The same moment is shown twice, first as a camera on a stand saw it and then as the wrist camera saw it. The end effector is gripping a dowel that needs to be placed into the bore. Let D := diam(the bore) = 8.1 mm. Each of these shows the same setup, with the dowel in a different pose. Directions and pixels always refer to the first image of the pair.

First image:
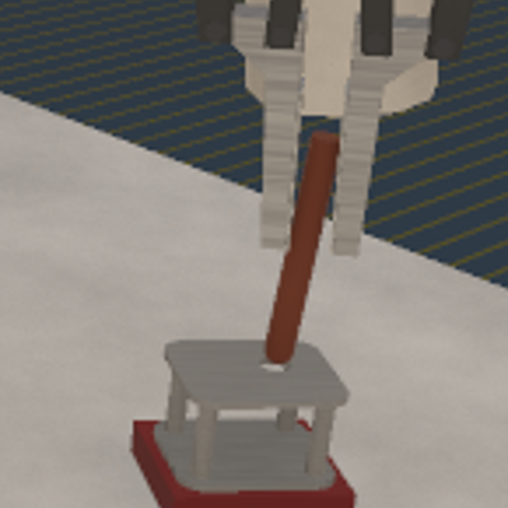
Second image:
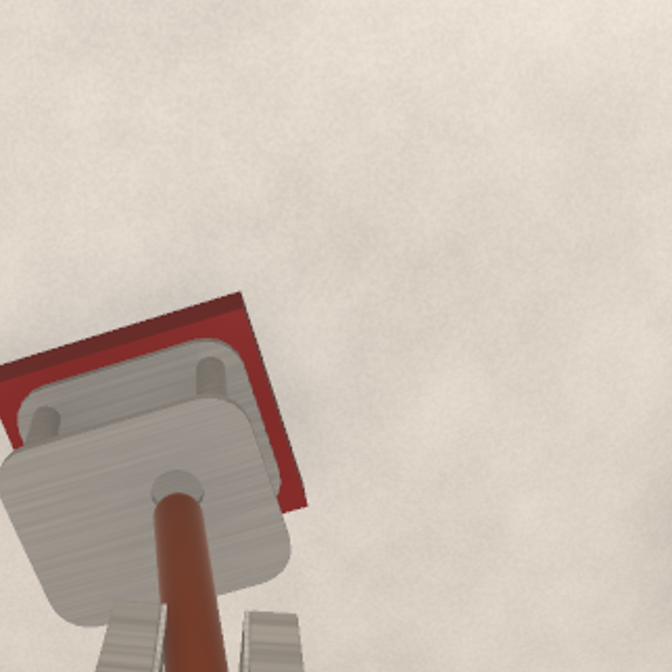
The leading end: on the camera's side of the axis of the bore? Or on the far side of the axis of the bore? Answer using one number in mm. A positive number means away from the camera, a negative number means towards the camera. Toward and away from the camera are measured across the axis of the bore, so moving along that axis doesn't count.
-2
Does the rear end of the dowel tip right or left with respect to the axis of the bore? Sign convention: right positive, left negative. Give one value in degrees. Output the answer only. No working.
4
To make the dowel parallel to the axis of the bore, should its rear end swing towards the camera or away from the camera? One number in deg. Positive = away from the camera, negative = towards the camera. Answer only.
-1
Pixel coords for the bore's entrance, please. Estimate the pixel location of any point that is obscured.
(275, 364)

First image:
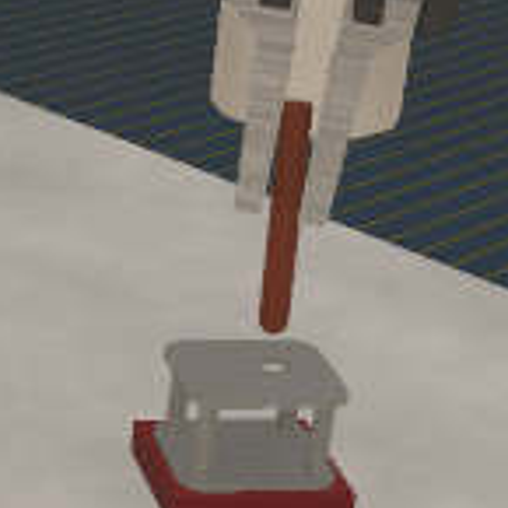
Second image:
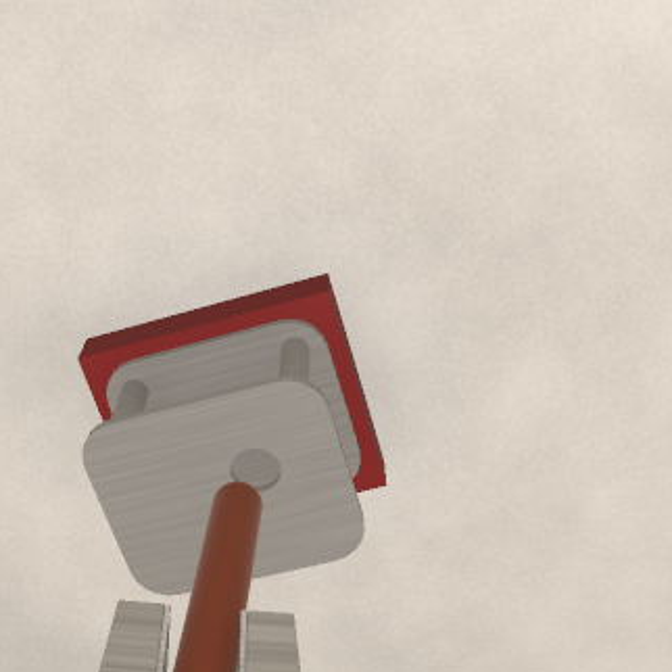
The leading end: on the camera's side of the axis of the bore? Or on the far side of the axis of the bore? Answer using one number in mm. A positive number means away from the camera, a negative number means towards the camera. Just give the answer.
1
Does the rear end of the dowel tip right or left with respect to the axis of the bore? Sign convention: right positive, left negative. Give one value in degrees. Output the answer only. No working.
-2
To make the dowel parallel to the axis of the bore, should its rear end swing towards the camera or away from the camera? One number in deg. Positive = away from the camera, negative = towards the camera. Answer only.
1
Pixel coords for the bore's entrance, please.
(275, 364)
